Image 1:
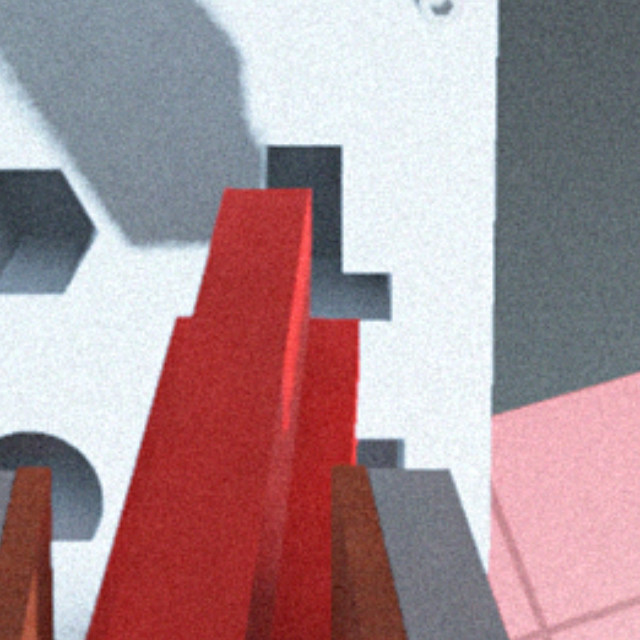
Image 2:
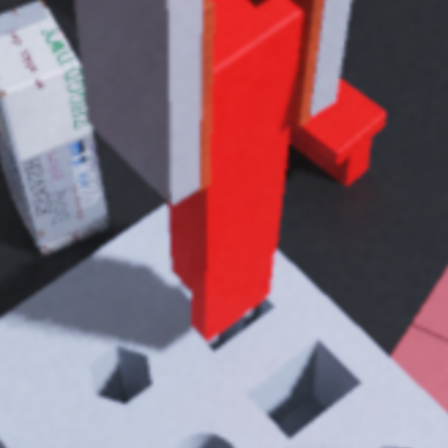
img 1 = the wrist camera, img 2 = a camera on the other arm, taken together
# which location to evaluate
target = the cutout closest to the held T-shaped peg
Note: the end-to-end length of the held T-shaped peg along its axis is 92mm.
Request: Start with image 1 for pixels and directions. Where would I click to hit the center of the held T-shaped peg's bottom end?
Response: [267, 275]

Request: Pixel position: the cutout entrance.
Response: [301, 233]

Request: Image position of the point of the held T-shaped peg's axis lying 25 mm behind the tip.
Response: [249, 375]

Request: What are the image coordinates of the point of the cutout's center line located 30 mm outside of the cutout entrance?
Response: [298, 310]

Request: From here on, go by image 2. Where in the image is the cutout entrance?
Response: [219, 303]

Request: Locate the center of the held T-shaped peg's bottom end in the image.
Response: [211, 290]

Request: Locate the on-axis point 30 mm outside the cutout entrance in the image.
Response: [215, 223]

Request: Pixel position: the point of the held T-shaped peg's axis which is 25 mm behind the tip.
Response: [212, 232]

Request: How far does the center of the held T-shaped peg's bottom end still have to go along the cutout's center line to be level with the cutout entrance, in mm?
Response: 11 mm

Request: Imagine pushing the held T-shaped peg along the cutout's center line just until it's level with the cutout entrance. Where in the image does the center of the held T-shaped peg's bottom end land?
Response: [213, 316]

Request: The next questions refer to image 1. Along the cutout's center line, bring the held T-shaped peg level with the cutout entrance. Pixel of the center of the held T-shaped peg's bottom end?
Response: [270, 250]

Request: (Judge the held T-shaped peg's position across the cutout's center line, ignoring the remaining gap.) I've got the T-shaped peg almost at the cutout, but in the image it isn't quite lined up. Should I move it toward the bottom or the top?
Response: top

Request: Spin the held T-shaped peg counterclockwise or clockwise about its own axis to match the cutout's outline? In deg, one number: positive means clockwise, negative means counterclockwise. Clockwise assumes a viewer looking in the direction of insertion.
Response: 0

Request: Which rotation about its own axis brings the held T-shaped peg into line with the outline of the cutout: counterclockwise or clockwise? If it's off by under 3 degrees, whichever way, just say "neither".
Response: neither

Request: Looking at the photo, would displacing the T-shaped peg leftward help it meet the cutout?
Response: No

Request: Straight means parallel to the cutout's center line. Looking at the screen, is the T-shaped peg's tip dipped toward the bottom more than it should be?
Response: No
